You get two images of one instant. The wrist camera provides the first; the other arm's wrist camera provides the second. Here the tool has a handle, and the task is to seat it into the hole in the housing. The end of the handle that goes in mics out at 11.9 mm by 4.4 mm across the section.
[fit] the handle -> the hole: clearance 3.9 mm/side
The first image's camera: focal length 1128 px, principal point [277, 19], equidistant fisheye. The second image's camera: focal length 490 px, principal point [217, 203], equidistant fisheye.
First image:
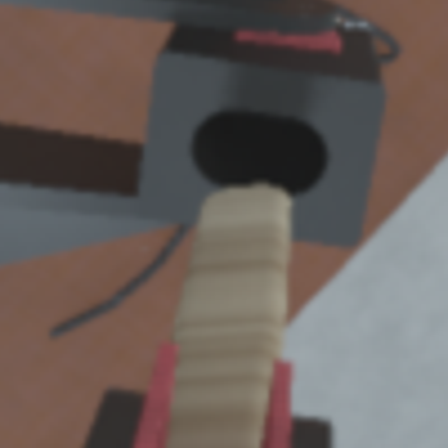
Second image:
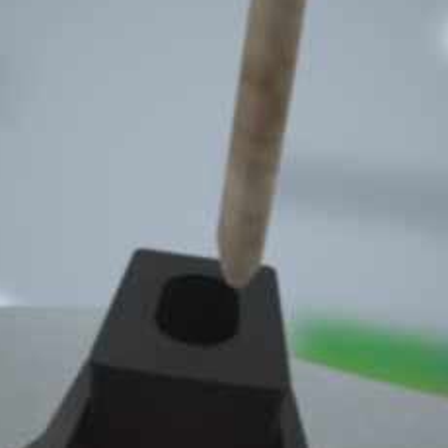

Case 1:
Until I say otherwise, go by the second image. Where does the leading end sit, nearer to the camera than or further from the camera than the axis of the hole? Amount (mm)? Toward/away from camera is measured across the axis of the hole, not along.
1 mm nearer
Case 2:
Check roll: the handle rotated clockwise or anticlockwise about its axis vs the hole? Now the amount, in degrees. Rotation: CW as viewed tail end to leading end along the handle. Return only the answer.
14.3 deg anticlockwise
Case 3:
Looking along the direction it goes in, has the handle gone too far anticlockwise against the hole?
Yes
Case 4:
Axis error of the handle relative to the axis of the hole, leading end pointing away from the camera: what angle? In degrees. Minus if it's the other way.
-0.3
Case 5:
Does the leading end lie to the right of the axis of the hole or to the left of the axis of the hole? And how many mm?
4 mm right
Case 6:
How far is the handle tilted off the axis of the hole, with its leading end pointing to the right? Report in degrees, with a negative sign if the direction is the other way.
0.1
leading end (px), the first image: [247, 196]
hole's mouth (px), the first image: [259, 153]
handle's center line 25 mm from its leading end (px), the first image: [236, 273]
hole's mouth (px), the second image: [198, 306]
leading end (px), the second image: [233, 274]
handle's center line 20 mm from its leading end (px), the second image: [255, 137]
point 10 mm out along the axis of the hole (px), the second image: [207, 246]
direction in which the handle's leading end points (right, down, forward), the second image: [-0.13, 0.93, 0.34]
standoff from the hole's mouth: 7 mm
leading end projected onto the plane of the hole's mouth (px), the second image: [226, 312]
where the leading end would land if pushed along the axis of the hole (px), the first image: [250, 179]
